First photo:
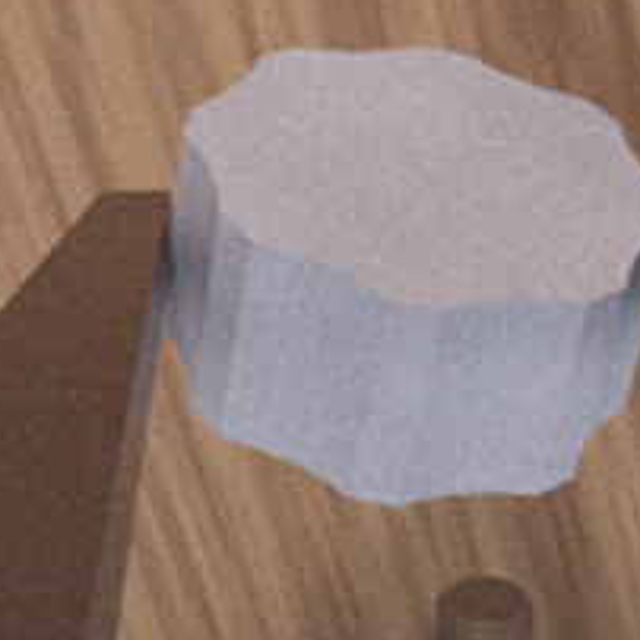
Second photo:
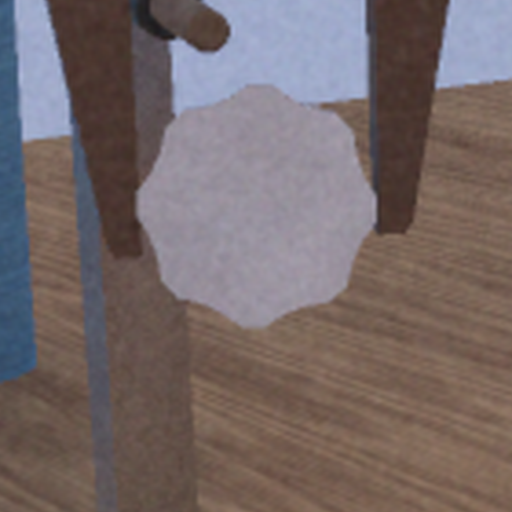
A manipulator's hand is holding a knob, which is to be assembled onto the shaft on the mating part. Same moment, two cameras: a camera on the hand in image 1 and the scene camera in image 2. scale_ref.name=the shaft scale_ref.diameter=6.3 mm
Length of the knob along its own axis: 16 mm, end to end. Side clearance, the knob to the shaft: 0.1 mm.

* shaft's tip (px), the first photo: (486, 598)
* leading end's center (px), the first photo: (391, 353)
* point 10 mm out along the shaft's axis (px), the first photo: (491, 463)
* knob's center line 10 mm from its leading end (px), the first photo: (415, 239)
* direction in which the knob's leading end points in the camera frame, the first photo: [-0.15, 0.85, 0.51]
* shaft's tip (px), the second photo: (209, 32)
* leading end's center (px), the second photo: (256, 201)
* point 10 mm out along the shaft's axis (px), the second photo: (219, 39)
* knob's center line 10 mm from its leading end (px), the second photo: (256, 204)
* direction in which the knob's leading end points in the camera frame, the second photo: [0.07, -0.18, 0.98]
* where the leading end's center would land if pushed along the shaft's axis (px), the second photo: (253, 198)
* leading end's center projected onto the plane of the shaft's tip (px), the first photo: (390, 391)
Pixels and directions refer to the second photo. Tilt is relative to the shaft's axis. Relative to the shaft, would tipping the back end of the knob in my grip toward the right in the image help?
Yes
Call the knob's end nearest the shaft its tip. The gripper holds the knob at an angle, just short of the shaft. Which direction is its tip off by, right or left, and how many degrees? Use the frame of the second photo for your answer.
Right, 9 degrees
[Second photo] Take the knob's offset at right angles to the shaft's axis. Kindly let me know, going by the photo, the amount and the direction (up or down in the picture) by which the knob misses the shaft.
Down, 24.3 mm
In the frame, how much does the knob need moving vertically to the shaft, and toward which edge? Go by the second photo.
24.3 mm, toward the top edge
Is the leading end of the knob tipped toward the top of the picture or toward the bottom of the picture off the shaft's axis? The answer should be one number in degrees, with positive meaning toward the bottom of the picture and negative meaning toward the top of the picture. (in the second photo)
6
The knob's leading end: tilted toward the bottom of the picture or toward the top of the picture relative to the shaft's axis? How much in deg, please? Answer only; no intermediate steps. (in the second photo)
6° down
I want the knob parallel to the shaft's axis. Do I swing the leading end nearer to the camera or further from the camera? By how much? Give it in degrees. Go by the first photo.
6° nearer
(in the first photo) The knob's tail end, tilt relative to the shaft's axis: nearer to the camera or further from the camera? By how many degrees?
6° nearer
